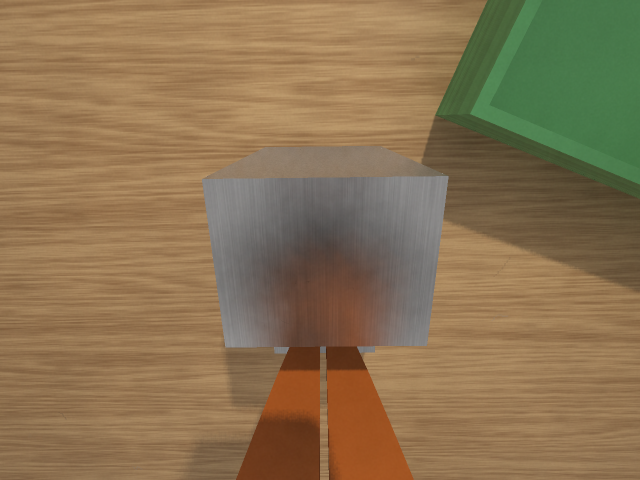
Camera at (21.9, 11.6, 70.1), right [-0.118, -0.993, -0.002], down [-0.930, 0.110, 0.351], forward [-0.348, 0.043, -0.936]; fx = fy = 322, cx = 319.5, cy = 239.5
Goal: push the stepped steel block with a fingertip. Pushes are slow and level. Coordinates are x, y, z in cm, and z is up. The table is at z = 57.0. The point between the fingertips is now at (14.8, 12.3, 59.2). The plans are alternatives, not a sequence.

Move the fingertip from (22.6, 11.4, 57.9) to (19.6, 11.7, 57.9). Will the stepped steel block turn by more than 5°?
No.

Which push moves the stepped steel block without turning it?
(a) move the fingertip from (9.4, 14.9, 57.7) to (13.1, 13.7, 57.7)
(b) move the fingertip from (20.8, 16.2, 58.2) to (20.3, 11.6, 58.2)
(a)

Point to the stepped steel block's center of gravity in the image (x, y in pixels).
(323, 239)

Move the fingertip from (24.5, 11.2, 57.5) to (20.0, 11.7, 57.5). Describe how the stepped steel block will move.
It slides along with almost no turn.

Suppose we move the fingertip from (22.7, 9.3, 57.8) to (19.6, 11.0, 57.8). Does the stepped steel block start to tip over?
No.
